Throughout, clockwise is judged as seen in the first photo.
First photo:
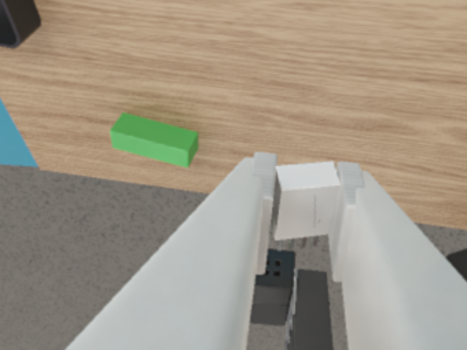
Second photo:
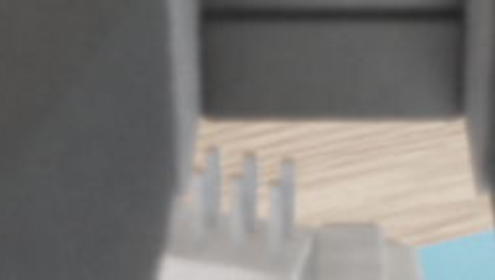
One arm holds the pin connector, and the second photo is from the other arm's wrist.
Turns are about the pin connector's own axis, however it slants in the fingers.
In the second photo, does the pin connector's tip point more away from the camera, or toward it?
Toward
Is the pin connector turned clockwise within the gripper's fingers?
No
